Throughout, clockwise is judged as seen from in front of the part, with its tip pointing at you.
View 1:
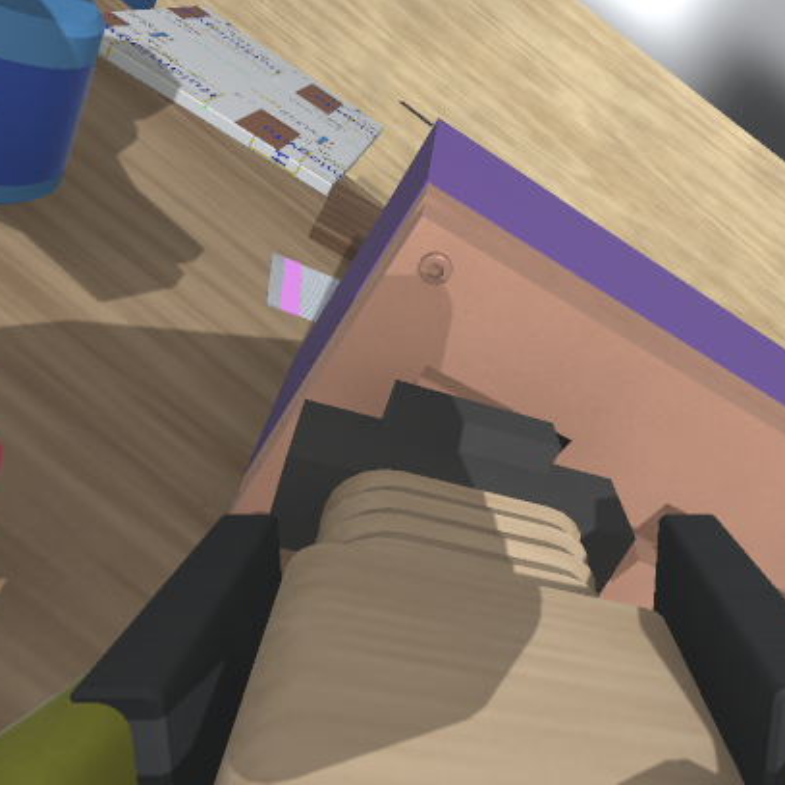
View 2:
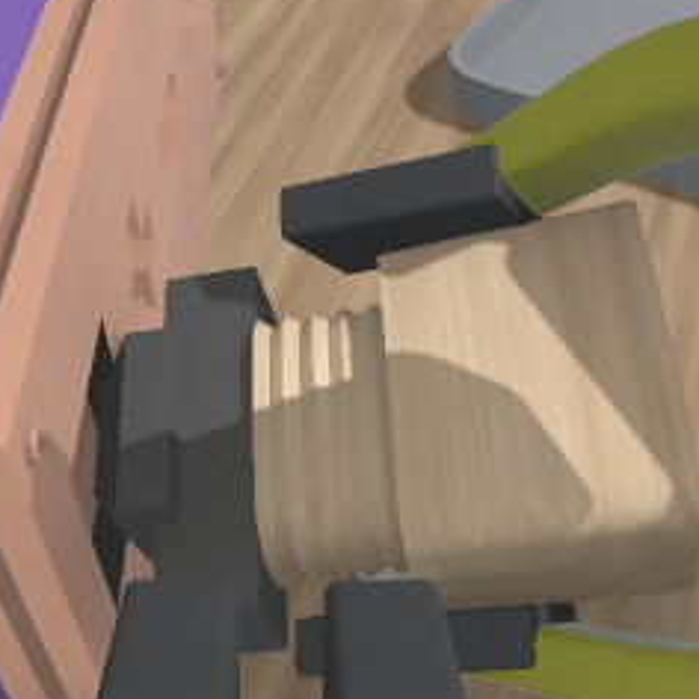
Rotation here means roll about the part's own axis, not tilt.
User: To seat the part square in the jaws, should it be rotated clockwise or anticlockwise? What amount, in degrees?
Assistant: 20.4 degrees clockwise
